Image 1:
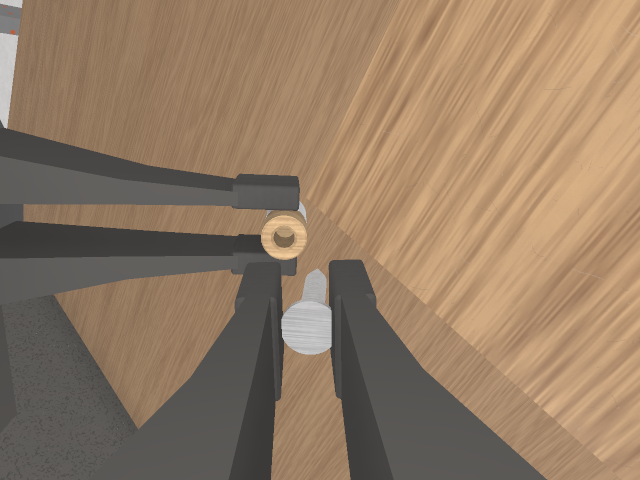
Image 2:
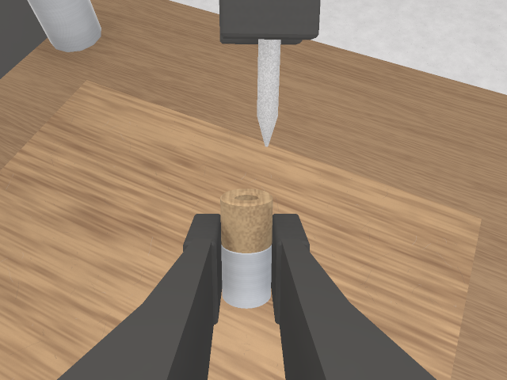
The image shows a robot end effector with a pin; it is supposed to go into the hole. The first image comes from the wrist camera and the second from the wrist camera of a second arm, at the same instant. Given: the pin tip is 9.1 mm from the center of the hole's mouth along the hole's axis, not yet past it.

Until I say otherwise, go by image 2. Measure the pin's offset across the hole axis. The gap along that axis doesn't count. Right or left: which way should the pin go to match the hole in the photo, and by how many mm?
Left, 4 mm

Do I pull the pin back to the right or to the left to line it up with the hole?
left

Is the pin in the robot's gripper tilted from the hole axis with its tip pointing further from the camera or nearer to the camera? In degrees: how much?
Further, 5°

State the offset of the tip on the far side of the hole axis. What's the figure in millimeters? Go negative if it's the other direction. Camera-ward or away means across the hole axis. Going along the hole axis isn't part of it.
8

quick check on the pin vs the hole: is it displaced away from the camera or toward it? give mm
away from the camera, 8 mm
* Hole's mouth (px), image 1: (284, 238)
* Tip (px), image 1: (317, 270)
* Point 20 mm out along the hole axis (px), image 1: (280, 266)
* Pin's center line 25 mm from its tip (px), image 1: (310, 319)
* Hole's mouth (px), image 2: (246, 195)
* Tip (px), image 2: (266, 146)
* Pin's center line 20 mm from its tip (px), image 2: (269, 51)
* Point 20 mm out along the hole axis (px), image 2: (246, 98)
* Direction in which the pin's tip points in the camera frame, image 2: [-0.02, 0.93, 0.37]
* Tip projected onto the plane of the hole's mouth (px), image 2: (265, 185)
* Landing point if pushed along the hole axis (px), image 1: (316, 257)
